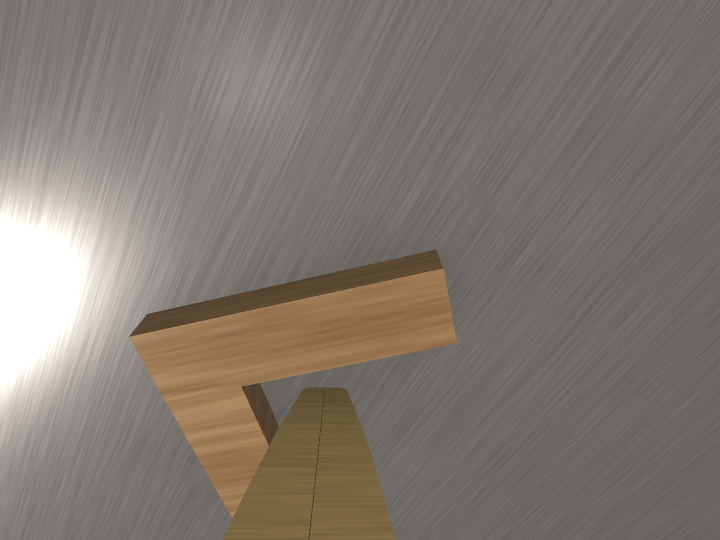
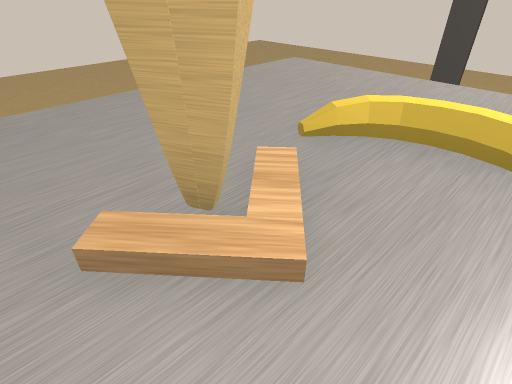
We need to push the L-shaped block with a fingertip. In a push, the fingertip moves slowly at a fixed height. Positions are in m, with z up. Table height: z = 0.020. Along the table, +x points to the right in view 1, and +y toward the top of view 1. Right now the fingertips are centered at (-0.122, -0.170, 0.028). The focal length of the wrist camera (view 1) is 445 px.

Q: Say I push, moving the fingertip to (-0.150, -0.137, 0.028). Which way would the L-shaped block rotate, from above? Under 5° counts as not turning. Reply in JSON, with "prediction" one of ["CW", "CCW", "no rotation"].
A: {"prediction": "CCW"}

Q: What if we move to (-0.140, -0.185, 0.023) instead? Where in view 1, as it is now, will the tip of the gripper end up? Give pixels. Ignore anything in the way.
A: (275, 415)

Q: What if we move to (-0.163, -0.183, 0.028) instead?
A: (200, 422)

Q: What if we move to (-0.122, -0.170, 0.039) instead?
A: (322, 420)

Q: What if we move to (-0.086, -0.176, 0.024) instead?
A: (434, 398)

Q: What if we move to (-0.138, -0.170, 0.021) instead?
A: (279, 378)
